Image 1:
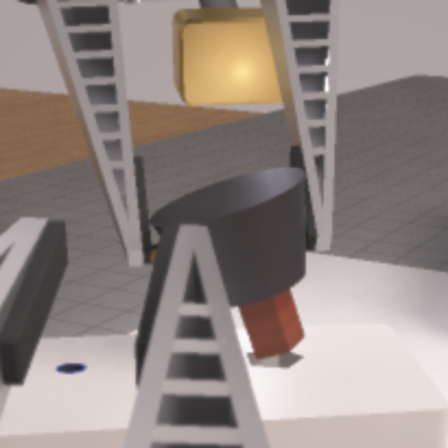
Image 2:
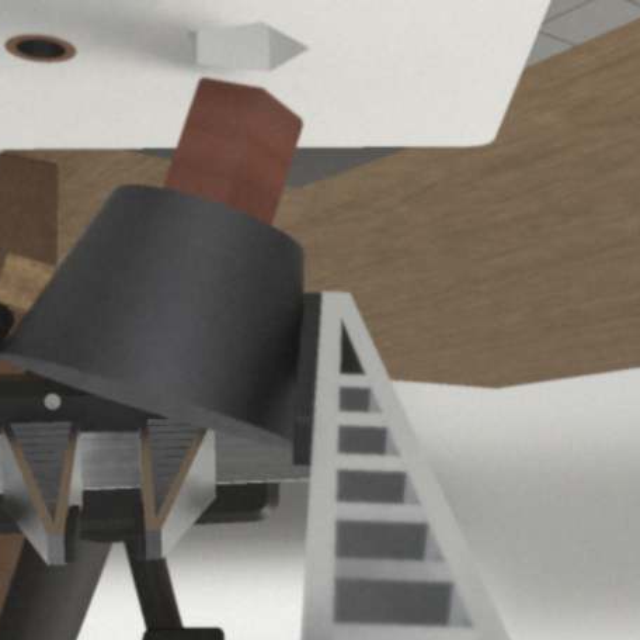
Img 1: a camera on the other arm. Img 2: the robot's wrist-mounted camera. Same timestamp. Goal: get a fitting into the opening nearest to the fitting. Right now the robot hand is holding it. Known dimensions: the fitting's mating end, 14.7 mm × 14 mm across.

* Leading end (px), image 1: (277, 346)
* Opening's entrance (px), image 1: (273, 358)
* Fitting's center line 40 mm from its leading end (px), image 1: (229, 201)
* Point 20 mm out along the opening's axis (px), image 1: (274, 285)
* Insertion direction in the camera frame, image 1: [-0.02, 0.95, 0.32]
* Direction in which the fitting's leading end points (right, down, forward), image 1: [0.28, 0.89, 0.35]
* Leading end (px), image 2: (249, 102)
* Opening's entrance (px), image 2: (245, 48)
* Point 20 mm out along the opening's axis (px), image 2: (246, 201)
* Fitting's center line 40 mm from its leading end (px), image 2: (155, 391)
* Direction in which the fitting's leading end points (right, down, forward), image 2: [0.28, -0.95, 0.14]
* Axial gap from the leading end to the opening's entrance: 5.2 mm
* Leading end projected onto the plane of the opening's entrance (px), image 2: (249, 64)
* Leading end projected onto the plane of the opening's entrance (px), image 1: (277, 365)

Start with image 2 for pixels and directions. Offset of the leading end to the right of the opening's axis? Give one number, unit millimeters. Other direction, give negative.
+0.4

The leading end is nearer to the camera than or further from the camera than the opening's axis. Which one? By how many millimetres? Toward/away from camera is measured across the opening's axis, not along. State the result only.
Further, 5.4 mm

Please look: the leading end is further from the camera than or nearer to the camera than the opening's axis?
Further

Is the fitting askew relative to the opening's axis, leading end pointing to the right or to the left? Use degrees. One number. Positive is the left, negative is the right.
-18

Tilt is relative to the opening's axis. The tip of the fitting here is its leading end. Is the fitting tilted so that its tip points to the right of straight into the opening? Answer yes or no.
yes
